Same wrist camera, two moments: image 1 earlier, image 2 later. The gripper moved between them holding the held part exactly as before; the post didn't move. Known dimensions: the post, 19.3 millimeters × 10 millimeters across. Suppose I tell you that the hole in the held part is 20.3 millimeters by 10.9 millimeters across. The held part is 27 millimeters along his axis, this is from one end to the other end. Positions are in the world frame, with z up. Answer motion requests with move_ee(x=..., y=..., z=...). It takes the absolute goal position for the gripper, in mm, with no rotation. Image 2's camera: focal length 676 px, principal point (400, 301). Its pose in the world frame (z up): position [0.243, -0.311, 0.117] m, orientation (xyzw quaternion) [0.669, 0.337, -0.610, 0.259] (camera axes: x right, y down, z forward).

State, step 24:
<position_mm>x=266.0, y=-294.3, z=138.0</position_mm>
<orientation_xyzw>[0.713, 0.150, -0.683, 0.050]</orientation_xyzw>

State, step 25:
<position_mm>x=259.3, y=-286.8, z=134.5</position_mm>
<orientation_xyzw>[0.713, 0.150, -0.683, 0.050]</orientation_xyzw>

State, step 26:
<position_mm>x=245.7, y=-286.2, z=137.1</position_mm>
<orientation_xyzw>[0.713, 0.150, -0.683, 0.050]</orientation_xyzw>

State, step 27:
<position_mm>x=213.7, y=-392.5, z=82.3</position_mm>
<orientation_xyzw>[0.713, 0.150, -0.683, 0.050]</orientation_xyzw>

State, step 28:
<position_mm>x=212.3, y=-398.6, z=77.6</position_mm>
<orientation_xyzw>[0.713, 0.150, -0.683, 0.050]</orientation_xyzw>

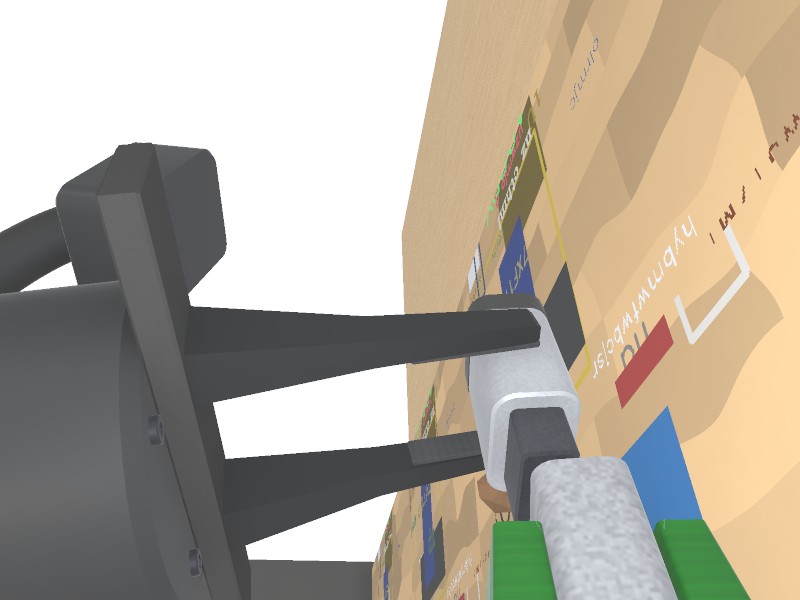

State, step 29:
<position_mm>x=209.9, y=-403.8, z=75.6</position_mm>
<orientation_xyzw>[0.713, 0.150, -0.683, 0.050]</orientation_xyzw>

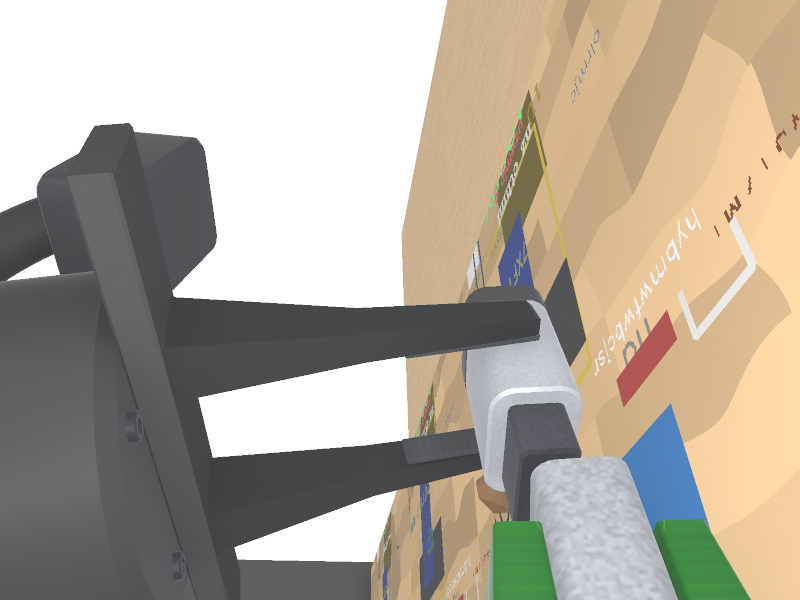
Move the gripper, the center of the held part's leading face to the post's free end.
move_ee(x=204.1, y=-409.6, z=77.7)
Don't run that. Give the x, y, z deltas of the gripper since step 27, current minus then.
x=-3.8, y=-11.3, z=-6.7
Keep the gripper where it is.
move_ee(x=209.9, y=-403.8, z=75.6)
